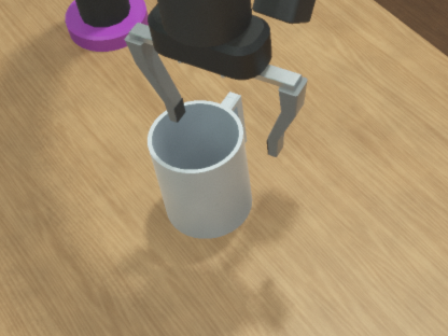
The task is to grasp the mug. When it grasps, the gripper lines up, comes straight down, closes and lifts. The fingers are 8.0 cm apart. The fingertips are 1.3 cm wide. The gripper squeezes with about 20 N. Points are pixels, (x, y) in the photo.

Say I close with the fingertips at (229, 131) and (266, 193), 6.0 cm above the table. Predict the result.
A finger hits the mug on the way in.
